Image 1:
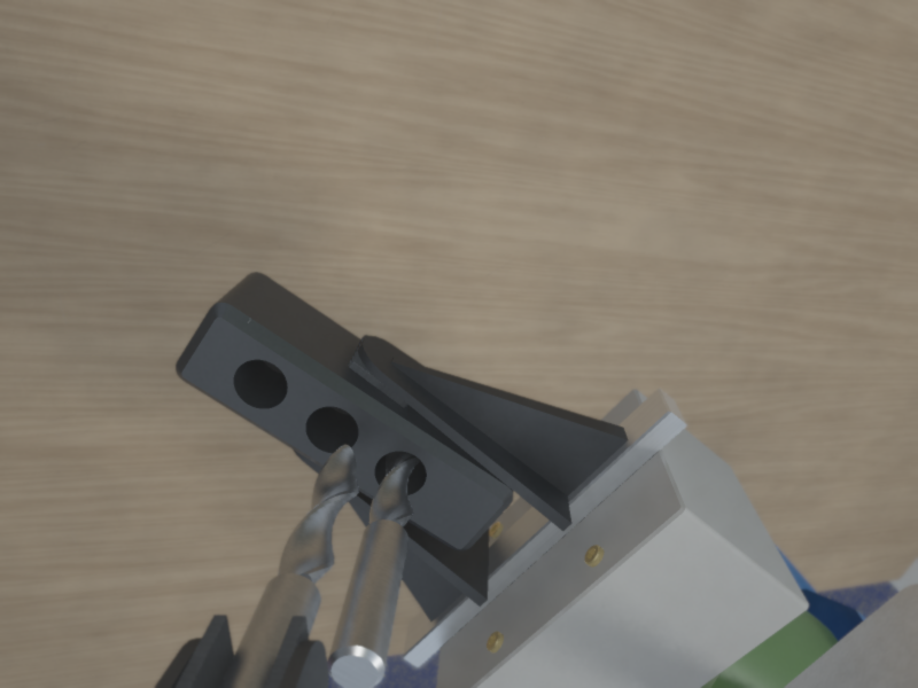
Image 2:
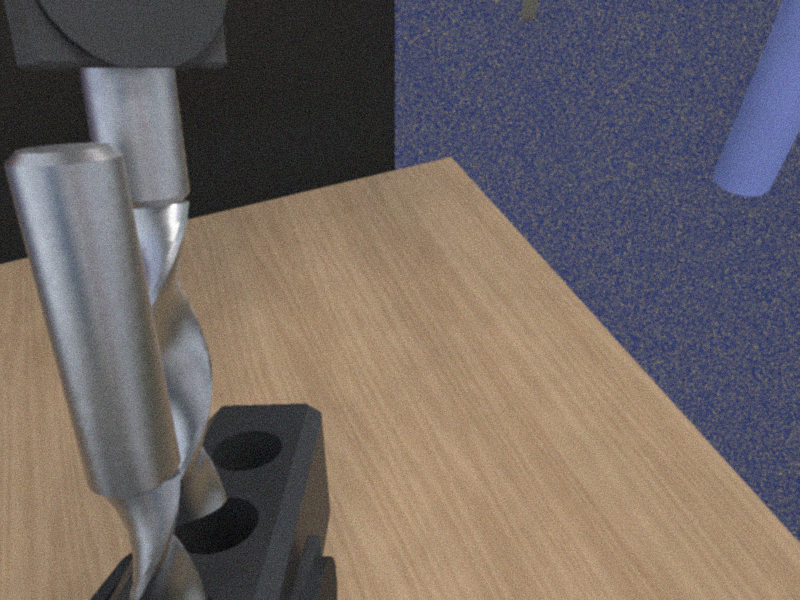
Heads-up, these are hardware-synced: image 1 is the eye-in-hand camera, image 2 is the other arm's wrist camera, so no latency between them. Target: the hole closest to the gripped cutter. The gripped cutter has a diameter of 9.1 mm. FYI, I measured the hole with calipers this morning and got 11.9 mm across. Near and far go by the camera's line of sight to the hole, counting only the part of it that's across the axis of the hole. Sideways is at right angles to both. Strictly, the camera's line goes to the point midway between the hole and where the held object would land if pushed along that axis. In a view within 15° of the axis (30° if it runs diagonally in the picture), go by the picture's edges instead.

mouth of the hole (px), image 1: (332, 430)
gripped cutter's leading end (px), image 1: (346, 463)
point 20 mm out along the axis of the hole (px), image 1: (310, 480)
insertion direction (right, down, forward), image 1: [0.05, -0.38, 0.92]
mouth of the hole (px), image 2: (217, 524)
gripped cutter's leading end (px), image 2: (193, 510)
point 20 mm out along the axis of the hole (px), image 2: (196, 404)
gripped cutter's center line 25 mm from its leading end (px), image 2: (167, 335)
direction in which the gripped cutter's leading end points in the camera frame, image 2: [0.01, 0.94, 0.34]
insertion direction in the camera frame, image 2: [0.03, 0.93, 0.36]
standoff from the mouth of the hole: 7.4 mm
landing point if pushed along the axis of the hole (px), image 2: (202, 554)
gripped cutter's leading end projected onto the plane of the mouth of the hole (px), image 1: (353, 445)

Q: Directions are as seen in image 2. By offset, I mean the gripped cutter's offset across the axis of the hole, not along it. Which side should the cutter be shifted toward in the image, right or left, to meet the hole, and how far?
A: Right, 2.6 mm

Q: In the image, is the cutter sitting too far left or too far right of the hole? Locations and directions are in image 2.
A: Left

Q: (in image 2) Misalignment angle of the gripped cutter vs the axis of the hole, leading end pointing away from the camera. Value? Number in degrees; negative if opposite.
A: -1

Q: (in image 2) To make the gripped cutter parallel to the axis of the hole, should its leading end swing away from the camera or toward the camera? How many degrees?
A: 1° away

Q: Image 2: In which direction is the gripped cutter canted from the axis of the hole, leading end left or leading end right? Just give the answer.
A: left

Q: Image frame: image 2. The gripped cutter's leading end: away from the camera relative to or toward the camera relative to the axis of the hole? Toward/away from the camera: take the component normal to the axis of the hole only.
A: toward

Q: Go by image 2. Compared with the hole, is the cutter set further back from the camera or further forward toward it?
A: Further forward

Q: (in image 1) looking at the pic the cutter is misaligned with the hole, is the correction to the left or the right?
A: to the left

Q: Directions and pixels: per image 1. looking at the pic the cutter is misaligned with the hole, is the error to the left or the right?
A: to the right
